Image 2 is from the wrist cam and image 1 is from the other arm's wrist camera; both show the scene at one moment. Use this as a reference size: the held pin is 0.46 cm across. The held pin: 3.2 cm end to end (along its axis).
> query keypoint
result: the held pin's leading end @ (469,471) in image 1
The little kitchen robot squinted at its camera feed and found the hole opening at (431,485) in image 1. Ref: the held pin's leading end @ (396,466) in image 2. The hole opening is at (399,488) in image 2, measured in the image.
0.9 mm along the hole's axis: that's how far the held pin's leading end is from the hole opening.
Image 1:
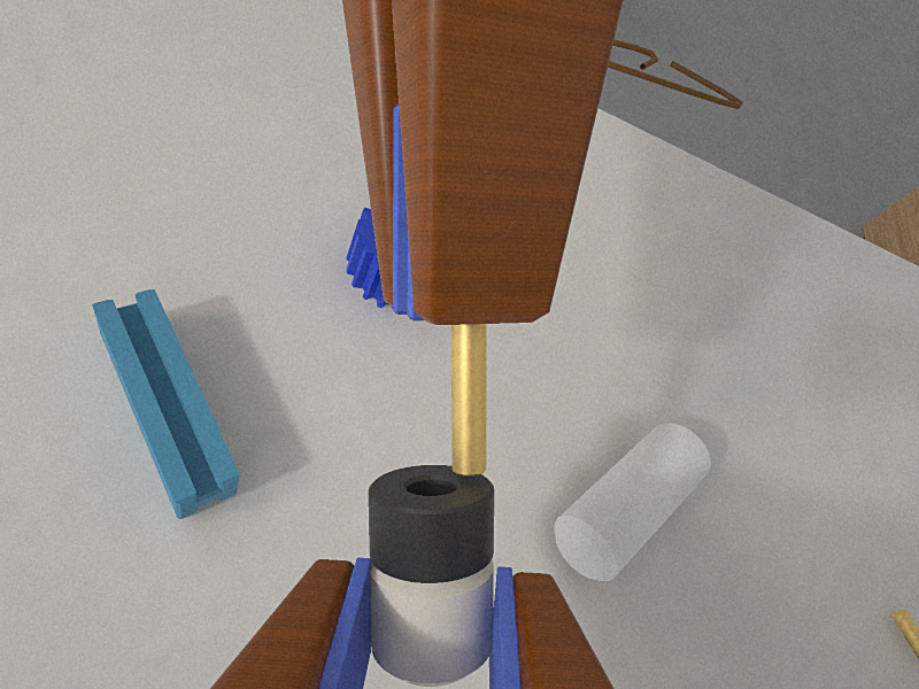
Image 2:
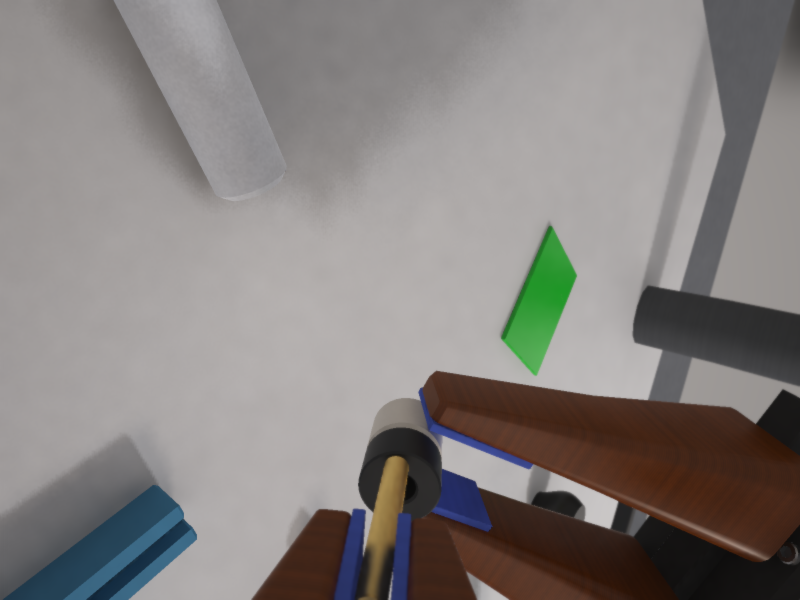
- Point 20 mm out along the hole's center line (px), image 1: (430,332)
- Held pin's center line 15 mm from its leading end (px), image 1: (469,360)
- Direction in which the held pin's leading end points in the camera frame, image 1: [0.00, 0.99, 0.12]
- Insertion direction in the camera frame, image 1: [0.00, 0.99, 0.14]
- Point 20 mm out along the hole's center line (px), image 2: (388,569)
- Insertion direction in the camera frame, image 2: [0.09, -0.29, 0.95]
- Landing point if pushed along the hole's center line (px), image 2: (397,463)
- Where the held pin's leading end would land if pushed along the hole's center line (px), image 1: (469,477)
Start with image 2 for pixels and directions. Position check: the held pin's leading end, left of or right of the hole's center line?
Left
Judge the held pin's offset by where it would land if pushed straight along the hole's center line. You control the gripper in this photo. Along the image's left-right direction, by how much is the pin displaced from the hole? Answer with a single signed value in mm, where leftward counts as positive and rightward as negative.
+1 mm
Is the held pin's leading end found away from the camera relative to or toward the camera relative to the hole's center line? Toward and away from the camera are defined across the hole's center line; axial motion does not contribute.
Toward
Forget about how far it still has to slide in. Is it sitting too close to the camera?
Yes
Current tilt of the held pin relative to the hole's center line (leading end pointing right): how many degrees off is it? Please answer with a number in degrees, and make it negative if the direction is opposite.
1
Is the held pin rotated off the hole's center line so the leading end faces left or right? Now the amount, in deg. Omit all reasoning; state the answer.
Right, 1°
